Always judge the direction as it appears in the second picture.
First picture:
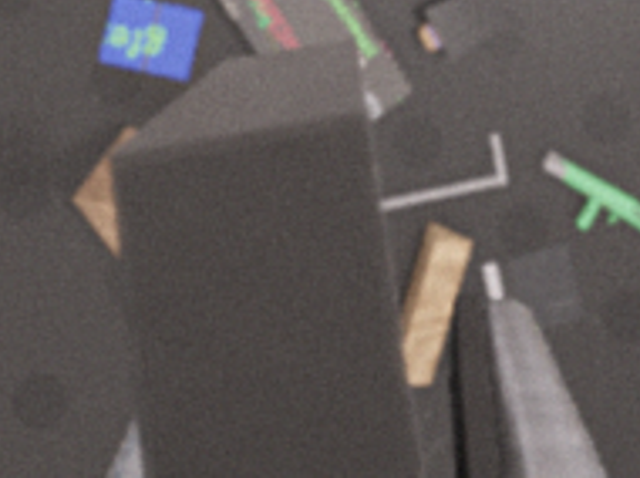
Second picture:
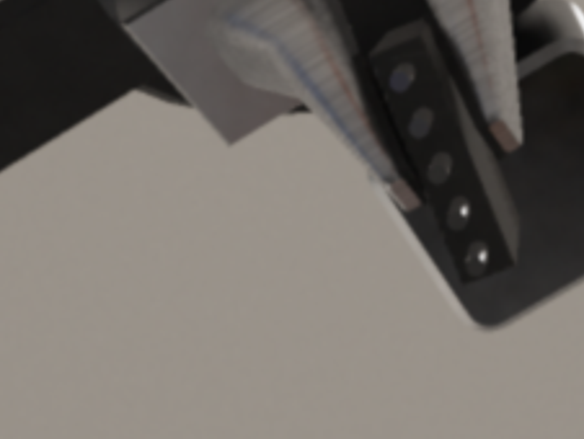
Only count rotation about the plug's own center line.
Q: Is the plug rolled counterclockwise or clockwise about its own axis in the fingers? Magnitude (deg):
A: Clockwise, 9°
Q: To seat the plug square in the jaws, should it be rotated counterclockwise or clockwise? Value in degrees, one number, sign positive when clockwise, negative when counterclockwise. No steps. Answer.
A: -9
